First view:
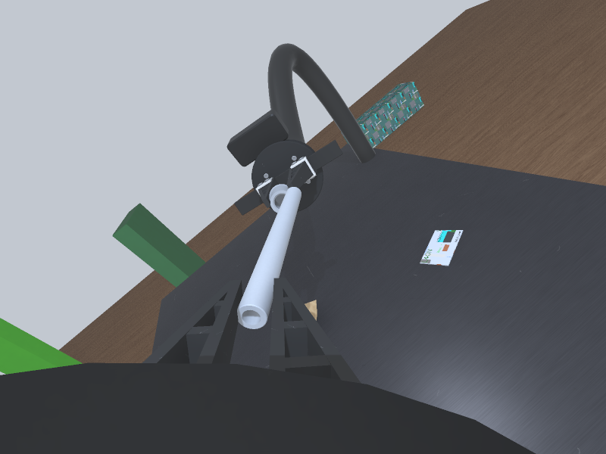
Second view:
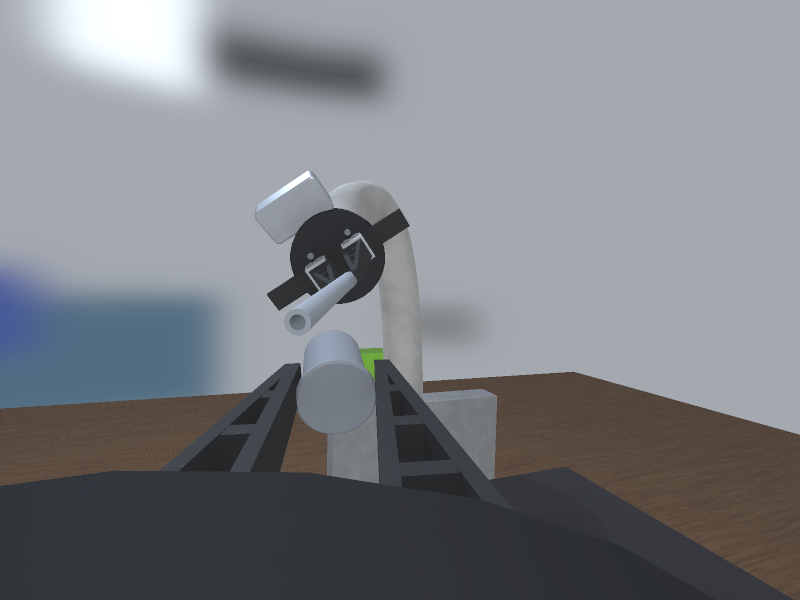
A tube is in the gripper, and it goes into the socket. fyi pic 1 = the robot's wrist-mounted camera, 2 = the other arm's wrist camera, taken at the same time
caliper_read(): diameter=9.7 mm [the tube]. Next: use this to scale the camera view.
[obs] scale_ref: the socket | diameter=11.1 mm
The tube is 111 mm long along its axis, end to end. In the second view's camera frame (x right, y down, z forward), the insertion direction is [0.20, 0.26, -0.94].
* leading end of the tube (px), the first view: (293, 194)
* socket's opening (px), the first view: (282, 202)
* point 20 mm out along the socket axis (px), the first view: (282, 207)
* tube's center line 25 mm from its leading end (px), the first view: (288, 209)
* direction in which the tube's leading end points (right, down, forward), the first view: [0.09, -0.43, 0.90]
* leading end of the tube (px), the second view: (297, 322)
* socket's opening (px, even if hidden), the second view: (332, 356)
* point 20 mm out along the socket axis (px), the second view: (330, 334)
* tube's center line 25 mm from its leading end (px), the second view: (315, 307)
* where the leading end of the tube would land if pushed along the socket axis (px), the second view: (294, 347)
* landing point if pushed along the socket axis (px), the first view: (292, 189)
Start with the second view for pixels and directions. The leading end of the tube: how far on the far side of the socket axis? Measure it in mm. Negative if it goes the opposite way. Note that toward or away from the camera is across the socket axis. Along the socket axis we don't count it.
-3.2
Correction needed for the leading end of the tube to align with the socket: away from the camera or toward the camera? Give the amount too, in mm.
3.2 mm away
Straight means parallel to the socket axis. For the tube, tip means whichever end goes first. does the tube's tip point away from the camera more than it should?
no
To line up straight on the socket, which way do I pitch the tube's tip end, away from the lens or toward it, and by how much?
Away from the lens, 4°
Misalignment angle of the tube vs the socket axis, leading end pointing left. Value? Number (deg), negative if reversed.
14
